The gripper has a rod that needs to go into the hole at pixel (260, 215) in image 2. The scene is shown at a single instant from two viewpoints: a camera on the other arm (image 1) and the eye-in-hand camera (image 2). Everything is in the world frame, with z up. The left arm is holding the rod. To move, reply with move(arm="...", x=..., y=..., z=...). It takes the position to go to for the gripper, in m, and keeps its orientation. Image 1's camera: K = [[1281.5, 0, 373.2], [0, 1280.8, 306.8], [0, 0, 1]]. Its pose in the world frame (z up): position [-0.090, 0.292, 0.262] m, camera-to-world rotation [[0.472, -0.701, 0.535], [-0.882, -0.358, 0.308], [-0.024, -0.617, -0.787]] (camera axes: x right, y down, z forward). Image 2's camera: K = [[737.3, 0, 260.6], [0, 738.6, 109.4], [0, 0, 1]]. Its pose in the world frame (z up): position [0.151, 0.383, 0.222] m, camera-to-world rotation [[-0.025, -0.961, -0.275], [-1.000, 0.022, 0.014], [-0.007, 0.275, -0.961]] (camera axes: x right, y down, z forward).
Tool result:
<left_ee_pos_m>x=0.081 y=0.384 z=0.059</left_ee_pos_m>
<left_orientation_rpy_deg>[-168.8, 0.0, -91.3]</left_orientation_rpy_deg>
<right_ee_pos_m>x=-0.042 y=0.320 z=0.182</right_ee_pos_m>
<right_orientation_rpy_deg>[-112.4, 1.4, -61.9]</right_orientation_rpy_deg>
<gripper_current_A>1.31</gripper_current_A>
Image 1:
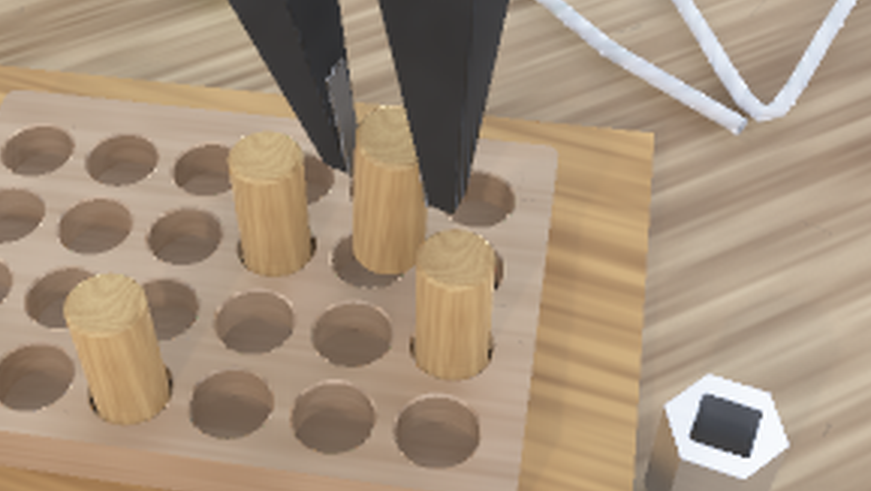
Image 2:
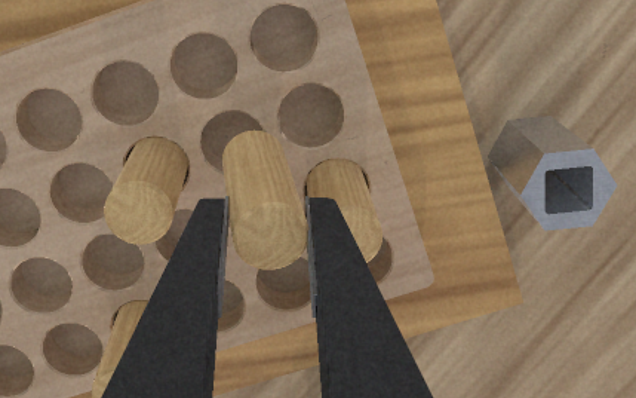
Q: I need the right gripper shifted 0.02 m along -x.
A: move(arm="right", x=-0.062, y=0.320, z=0.182)

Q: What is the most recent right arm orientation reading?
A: [-112.4, 1.4, -61.9]

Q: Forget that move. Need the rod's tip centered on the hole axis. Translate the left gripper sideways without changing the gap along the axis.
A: move(arm="left", x=0.060, y=0.383, z=0.059)
